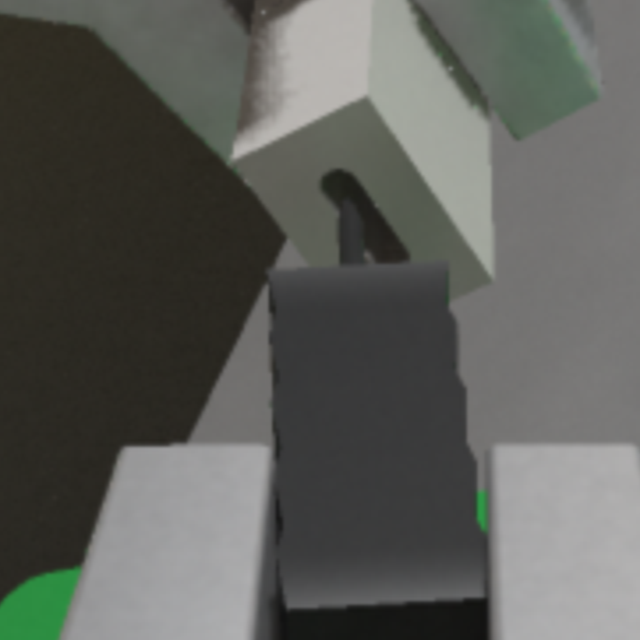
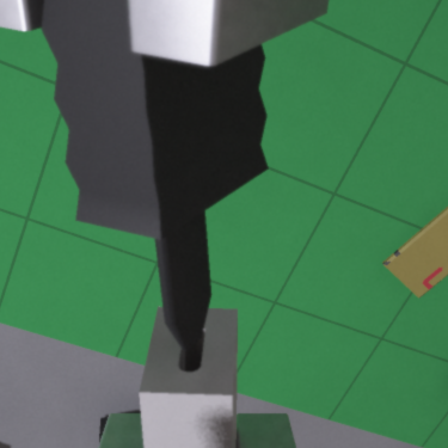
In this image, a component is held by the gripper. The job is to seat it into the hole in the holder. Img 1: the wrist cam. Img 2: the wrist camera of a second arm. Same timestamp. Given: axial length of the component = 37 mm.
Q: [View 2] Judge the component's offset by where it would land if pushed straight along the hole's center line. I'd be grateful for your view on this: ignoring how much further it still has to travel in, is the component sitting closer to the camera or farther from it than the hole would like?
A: closer
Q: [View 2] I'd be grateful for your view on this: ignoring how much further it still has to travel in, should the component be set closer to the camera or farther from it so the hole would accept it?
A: farther
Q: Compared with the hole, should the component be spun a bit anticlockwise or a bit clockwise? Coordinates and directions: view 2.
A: anticlockwise
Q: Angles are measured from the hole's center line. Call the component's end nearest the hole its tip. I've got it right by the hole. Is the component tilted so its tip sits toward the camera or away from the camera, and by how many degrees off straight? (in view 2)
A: Tip toward the camera, 4°
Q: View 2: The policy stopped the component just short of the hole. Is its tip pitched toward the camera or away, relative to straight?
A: Its tip is pitched toward the camera.
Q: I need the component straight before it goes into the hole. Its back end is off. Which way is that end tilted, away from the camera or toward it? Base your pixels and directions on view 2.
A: Away from the camera.
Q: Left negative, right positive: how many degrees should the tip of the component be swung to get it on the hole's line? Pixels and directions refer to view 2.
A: -3°
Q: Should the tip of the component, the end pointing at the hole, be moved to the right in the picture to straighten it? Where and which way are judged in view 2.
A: No
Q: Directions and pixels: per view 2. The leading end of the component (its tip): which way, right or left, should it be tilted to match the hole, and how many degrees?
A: Left, 3°
